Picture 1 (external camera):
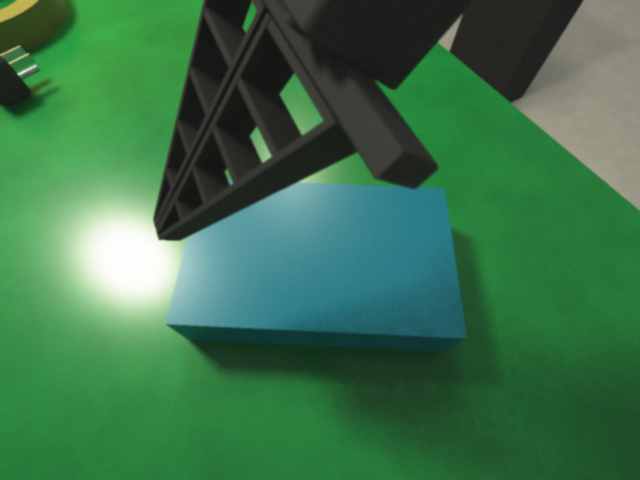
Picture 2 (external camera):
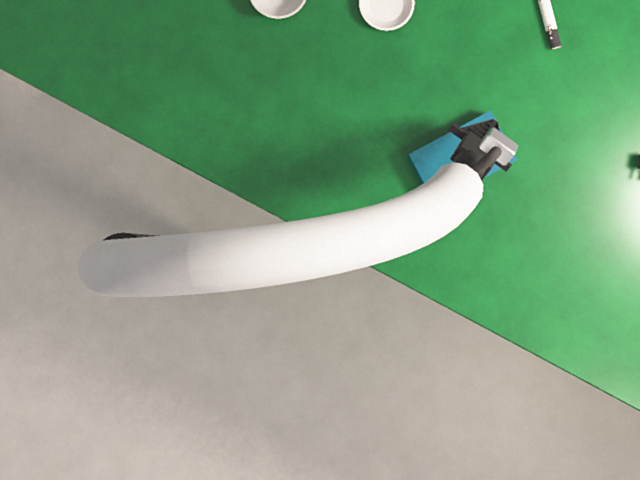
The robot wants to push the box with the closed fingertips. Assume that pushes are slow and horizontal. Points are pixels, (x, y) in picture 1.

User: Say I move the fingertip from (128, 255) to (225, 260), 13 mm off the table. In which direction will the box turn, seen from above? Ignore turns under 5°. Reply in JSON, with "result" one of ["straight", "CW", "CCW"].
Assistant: {"result": "straight"}
